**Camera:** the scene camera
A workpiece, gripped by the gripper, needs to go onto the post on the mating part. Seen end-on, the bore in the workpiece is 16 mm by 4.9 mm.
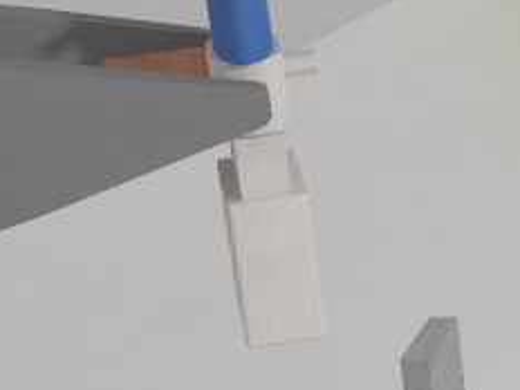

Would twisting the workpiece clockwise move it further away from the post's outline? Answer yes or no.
No

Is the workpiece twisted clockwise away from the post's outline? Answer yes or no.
No

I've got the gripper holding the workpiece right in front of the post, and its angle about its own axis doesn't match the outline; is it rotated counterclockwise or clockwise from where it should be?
It's rotated 26° counterclockwise from where it should be.

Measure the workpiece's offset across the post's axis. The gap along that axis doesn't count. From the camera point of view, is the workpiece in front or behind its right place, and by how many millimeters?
Behind, 15.6 mm

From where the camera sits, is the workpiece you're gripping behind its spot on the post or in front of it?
Behind

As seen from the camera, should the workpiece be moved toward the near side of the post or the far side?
near

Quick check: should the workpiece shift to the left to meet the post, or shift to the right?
It should shift to the right.

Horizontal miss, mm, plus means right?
-22.2 mm
